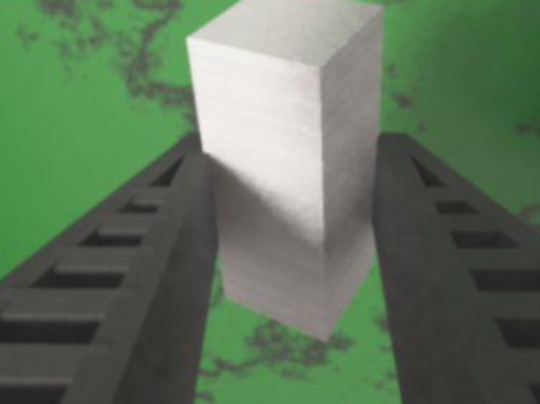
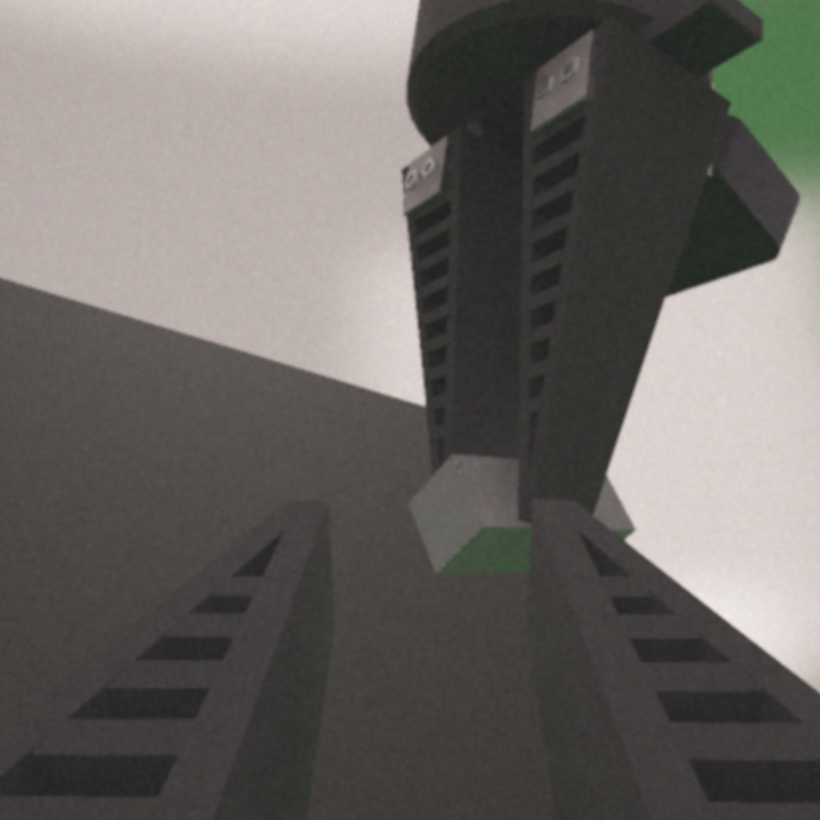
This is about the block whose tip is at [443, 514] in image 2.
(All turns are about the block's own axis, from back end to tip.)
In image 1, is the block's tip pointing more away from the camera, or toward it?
away
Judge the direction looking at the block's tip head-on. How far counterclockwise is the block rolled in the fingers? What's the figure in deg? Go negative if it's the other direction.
+29
